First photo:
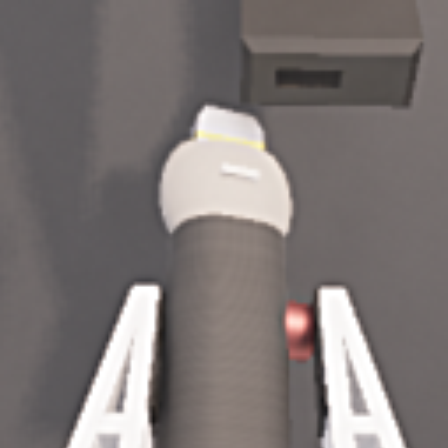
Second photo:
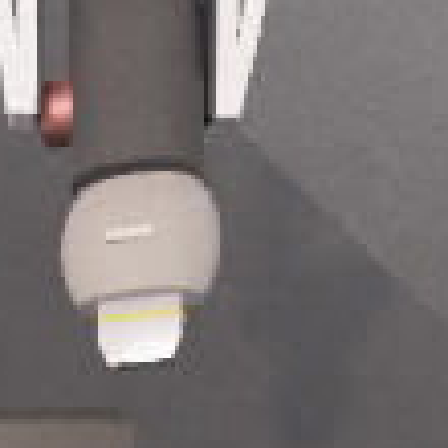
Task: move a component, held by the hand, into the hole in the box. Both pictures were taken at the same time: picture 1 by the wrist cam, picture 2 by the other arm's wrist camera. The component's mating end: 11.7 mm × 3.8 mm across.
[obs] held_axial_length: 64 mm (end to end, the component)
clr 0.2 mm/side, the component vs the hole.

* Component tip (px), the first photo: [227, 115]
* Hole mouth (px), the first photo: [309, 78]
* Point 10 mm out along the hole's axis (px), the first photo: [311, 116]
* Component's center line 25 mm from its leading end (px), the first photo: [226, 240]
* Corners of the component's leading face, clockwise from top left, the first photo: [206, 106], [253, 116], [248, 125], [201, 115]
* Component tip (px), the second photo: [142, 364]
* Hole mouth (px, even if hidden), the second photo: [37, 411]
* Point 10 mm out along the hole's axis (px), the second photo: [38, 336]
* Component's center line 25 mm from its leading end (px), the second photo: [138, 194]
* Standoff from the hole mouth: 7 mm
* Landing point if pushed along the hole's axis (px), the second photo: [141, 414]
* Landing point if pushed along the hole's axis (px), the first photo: [228, 90]
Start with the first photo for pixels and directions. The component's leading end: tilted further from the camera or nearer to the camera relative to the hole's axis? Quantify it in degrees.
Nearer, 11 degrees
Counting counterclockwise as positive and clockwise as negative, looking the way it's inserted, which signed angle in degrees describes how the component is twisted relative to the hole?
-19°
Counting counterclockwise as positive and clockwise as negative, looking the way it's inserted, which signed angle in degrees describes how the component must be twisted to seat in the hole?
19°
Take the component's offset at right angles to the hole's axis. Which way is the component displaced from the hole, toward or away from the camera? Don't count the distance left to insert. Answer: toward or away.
away
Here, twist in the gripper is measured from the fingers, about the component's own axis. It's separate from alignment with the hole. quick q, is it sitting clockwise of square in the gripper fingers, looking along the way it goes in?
yes
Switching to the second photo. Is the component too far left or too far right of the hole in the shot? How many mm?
Right, 14 mm
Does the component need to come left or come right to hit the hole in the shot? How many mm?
Left, 14 mm
